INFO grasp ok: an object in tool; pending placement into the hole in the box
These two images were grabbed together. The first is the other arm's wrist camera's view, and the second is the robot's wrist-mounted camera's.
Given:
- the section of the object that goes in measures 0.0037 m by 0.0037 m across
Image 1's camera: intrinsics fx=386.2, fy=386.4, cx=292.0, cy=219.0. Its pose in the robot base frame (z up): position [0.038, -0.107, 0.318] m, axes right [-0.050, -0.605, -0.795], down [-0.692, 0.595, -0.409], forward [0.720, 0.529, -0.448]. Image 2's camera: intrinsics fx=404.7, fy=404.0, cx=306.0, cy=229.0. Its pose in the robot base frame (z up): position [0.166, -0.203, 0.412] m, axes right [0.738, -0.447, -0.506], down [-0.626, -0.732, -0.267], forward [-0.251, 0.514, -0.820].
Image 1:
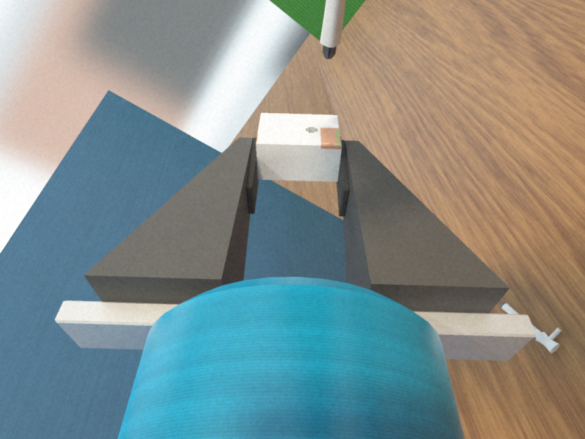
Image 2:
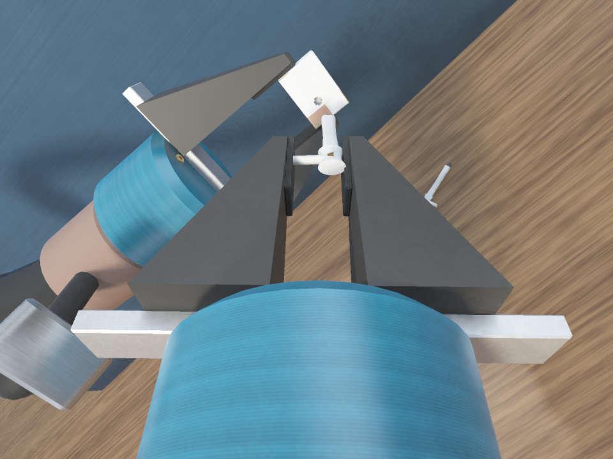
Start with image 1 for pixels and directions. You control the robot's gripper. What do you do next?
Tilt the object's back end 2.8° left and 7.7° away from the camera, pivoting on its tip. Roll it 35.5° counterclockwise, as seen from its back end. Shift the object 3.9 mm left. Then slide it straight in.
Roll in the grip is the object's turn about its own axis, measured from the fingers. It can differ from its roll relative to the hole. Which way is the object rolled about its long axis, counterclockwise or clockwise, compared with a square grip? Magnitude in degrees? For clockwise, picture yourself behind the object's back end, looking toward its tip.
Hard to tell from this view: somewhere between 16.0° clockwise and 14.0° counterclockwise. A closer look or another angle would help.
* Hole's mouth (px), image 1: [311, 129]
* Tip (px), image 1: [328, 57]
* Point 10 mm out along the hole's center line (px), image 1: [313, 104]
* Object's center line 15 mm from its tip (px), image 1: [335, 7]
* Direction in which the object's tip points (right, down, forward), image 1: [-0.05, 0.62, 0.78]
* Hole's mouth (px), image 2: [318, 100]
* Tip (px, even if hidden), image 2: [328, 117]
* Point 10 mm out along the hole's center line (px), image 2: [320, 104]
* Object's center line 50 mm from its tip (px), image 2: [331, 162]
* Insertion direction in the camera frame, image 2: [-0.06, -0.43, 0.90]
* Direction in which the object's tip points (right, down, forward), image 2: [0.02, -0.54, 0.84]
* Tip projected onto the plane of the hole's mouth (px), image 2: [322, 107]
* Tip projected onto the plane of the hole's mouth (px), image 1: [322, 130]
